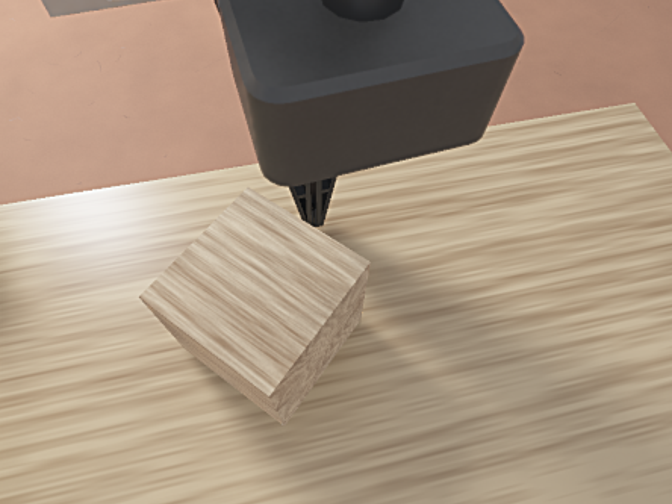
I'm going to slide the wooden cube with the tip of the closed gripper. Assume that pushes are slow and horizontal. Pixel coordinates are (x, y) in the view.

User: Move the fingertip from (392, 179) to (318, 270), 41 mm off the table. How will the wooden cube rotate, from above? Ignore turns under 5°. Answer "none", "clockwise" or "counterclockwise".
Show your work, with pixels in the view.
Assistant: In the view, it goes mostly down.
The center of mass is at (266, 309). Projected to the push's height, it's at (262, 294).
The push's line passes right of the center of mass.
Pushing down, right of the center of mass, turns it clockwise.
Answer: clockwise
